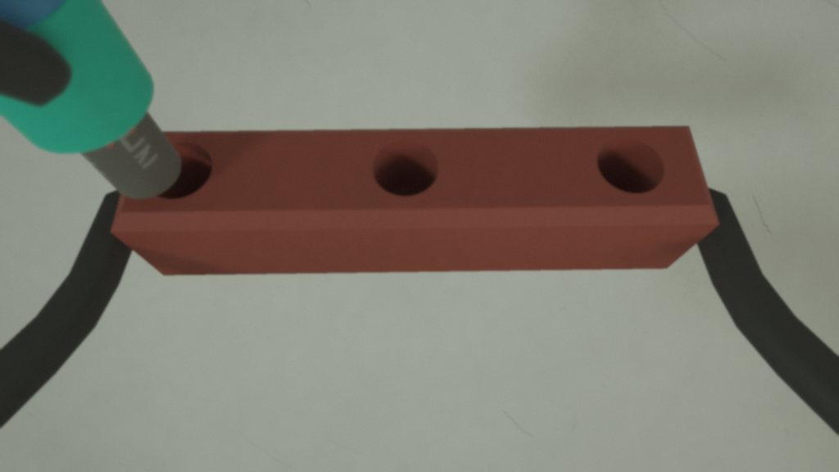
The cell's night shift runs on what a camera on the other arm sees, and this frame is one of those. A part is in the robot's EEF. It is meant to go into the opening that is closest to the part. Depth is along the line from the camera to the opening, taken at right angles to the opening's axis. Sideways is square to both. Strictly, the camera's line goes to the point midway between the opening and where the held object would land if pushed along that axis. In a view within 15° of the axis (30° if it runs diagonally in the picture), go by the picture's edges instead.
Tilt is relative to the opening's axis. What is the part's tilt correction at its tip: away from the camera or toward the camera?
The tip needs 3° away from the camera.

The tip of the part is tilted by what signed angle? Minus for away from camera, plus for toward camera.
+3°

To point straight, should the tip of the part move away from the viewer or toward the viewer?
away

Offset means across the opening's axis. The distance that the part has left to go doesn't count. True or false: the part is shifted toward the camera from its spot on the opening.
True

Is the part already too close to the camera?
Yes

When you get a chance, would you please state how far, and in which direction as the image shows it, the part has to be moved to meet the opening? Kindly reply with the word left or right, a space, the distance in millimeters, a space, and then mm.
right 3.6 mm

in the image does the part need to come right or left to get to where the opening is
right

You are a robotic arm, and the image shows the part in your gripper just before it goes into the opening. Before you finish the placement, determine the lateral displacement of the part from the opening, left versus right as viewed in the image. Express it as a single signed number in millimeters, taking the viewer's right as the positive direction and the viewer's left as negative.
-3.6 mm
